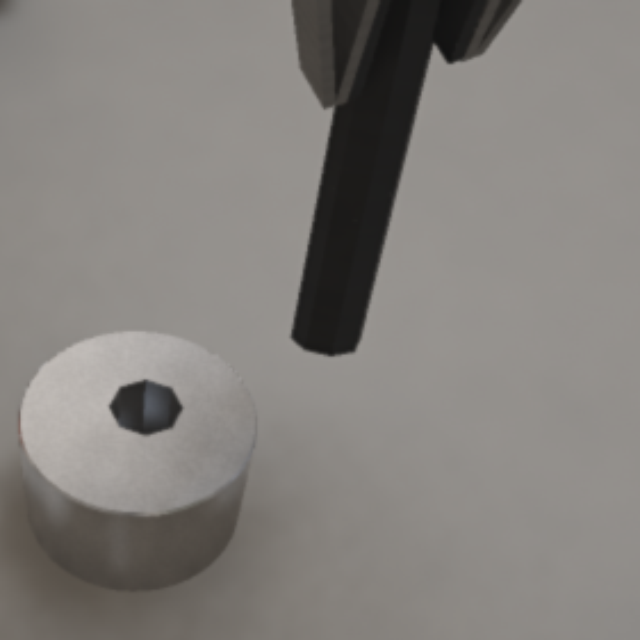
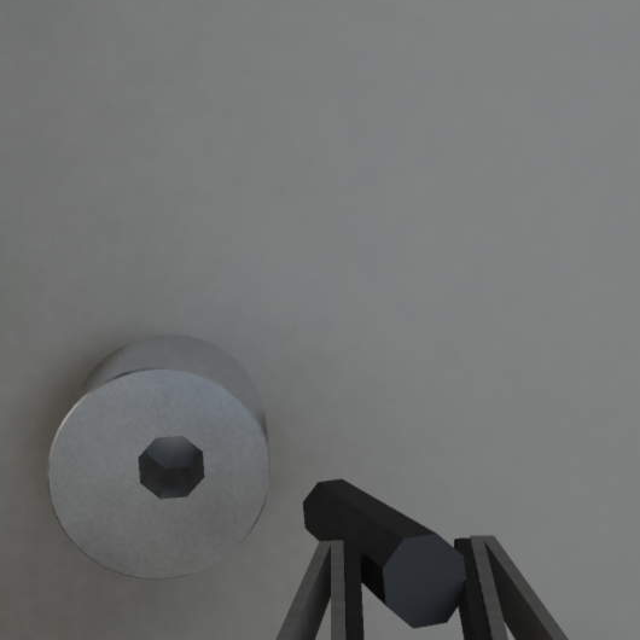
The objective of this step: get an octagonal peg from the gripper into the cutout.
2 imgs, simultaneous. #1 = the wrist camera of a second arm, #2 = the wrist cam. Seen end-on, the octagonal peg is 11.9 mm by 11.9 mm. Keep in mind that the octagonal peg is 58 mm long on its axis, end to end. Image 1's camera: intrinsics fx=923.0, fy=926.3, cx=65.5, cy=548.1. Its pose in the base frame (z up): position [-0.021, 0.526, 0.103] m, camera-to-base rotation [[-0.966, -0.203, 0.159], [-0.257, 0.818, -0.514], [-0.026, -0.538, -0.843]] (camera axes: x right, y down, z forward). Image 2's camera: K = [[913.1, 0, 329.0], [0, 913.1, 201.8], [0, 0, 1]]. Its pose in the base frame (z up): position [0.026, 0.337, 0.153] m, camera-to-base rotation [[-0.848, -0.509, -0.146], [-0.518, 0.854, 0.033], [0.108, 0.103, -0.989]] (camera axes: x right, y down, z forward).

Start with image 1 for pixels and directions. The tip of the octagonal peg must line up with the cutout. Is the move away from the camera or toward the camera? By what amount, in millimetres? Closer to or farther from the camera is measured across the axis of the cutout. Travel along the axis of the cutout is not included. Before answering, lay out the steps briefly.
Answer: Image 1: tip at [325, 339], cutout at [145, 407]
Image 2: tip at [332, 510], cutout at [171, 467]
Let g be the gap along the axis, d the offset away from image 1's camera, and s the offset to the right in image 1
s ≈ 30.8 mm
In image 1 it looks 14.2 mm out along the axis: 0.66 g + 0.75 d - 0.1 s = 14.2
In image 2 it looks 4.5 mm out along the axis: 0.38 g - 0.87 d + 0.31 s = 4.5
Solving: g = 13.1 mm, d = 11.5 mm
=> Toward, 11.5 mm

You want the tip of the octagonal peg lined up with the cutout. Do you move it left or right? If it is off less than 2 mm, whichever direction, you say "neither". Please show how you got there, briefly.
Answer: Tip at [325, 339], cutout at [145, 407]
Gap along the axis ≈ 13.0 mm
Pushed straight in, it lands at [311, 387]
Its miss has a component of 159.5 px right
Scale that way ≈ 5.18 px/mm
Offset = 159.5 / 5.18 = 30.8 mm
=> Left

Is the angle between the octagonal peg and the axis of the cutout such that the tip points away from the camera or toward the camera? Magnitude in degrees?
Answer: Toward, 16 deg
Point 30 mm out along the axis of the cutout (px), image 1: [154, 286]
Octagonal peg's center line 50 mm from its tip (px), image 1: [391, 34]
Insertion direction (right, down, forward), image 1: [0.03, 0.54, 0.84]
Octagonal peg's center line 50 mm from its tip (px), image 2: [408, 568]
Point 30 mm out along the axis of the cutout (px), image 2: [160, 533]
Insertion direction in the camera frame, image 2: [-0.11, -0.10, 0.99]
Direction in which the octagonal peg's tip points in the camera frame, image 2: [-0.22, 0.16, 0.96]
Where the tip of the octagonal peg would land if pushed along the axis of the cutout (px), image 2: [326, 484]

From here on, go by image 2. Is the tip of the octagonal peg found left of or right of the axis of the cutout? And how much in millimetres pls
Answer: Right, 32.2 mm
